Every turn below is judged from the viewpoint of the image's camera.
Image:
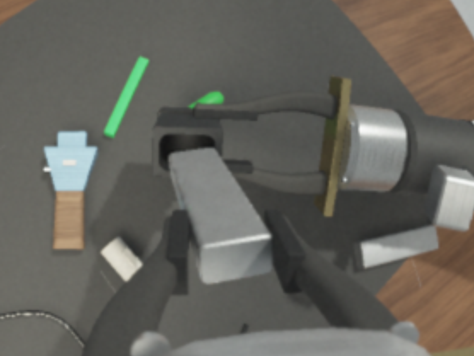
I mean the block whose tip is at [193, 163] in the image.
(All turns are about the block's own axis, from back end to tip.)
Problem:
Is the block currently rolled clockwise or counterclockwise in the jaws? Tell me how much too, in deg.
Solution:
Counterclockwise, 5 degrees
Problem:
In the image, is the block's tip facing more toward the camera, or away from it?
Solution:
Away
